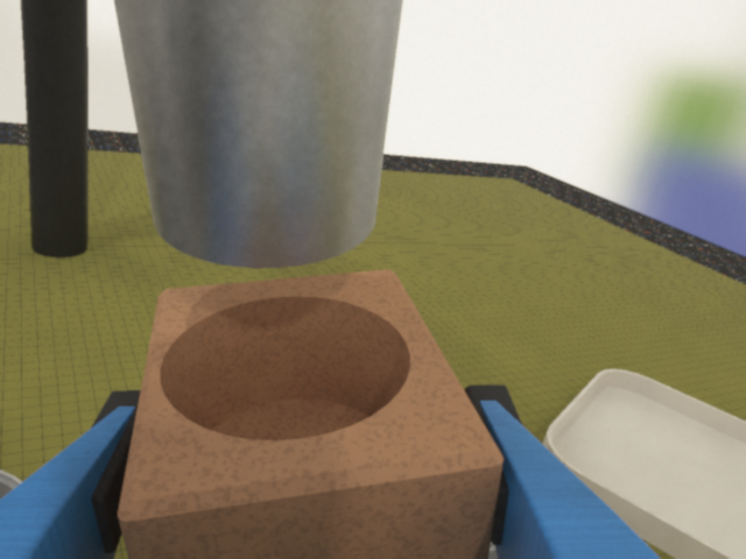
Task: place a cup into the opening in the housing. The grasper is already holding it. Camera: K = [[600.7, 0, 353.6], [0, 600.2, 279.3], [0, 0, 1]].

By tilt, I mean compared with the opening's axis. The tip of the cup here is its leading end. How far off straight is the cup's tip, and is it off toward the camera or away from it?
6°, away from the camera
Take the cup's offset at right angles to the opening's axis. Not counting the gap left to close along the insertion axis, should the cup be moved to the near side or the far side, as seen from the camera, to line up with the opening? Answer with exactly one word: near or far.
near
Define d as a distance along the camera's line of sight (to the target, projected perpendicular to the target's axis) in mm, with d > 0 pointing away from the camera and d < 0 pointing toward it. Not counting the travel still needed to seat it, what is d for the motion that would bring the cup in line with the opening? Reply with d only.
-21.1
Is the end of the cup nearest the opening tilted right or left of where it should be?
left
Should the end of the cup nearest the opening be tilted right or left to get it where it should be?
right
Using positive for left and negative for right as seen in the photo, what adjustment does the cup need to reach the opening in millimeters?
-2.4 mm
